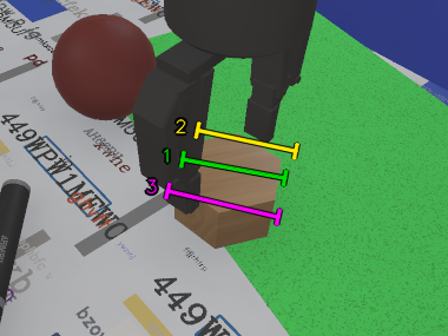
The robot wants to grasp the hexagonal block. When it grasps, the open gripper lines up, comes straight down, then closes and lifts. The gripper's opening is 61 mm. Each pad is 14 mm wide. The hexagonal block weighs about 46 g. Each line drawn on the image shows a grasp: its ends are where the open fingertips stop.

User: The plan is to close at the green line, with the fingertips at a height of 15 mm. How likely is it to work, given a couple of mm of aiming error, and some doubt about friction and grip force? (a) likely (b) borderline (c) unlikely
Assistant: a
